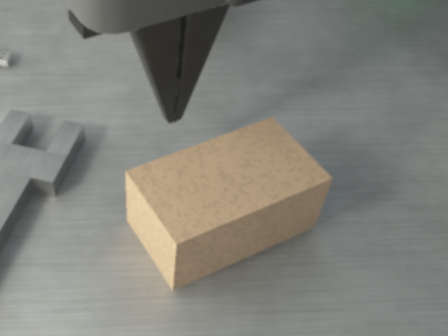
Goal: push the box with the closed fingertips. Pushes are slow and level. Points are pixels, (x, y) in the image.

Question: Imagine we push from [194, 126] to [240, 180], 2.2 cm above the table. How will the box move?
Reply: It slides, and turns clockwise by about 10° (seen from above).
